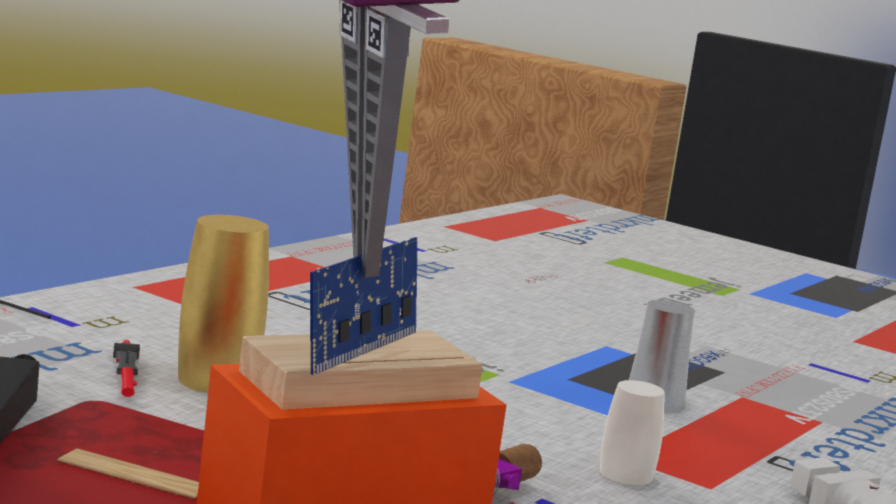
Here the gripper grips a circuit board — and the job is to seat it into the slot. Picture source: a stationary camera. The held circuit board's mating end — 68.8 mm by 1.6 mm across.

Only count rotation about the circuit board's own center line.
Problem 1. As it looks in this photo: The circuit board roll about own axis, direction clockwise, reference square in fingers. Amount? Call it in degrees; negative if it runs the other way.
-26.9

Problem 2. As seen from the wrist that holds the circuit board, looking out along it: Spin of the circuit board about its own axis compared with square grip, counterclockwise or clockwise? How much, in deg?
26.9° counterclockwise
